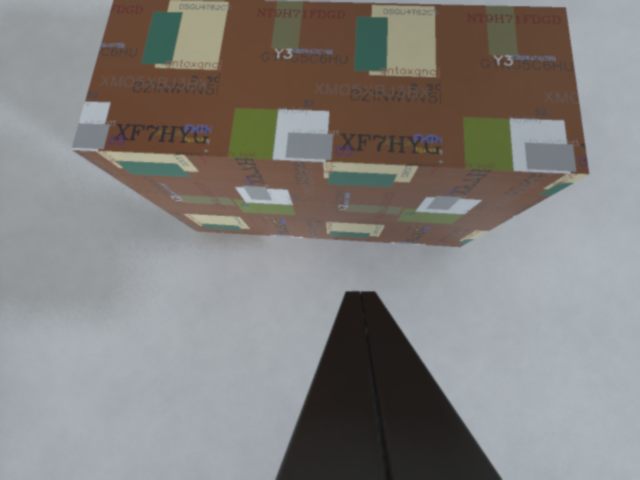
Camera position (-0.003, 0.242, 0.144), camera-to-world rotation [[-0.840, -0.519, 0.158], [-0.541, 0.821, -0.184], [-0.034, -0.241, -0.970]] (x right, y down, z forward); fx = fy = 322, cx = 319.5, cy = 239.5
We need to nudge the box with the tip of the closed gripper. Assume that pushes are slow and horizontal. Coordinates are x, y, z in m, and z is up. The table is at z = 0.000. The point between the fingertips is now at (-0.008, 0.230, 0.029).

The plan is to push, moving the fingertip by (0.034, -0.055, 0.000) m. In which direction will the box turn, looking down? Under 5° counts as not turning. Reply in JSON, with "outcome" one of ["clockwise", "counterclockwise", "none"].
{"outcome": "counterclockwise"}
